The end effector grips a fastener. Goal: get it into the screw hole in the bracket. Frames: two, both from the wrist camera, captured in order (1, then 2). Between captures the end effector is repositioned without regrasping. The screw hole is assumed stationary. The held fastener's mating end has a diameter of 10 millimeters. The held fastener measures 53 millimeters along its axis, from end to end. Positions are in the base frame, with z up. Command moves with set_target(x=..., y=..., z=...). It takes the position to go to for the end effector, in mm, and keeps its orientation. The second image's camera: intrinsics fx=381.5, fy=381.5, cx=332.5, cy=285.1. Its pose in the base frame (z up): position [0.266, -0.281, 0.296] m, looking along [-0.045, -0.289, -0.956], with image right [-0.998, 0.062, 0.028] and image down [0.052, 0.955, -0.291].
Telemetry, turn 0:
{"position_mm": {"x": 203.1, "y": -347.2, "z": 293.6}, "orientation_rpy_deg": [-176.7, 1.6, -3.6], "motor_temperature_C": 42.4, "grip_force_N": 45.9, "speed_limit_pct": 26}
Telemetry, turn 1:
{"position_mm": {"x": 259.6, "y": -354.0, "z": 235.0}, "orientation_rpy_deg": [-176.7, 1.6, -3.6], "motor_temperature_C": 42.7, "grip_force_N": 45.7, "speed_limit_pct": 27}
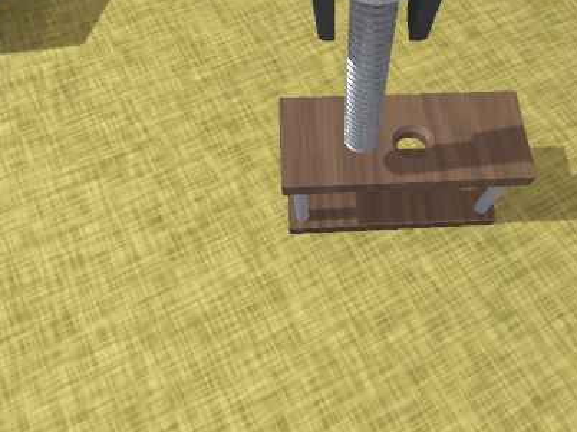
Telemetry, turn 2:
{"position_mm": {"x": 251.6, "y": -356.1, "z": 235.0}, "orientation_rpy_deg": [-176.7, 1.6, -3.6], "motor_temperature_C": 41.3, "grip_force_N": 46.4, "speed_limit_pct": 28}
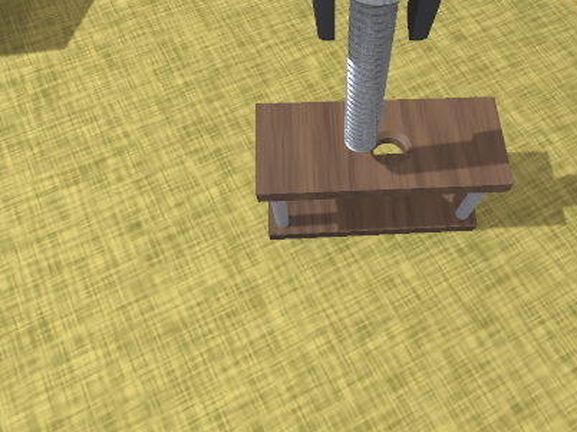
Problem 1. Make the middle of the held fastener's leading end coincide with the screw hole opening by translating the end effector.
set_target(x=240.0, y=-361.8, z=222.9)
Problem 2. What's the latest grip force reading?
46.4 N
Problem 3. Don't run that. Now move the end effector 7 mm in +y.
set_target(x=251.6, y=-349.1, z=235.0)
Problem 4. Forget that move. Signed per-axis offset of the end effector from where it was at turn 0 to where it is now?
{"x": 48.5, "y": -8.9, "z": -58.6}
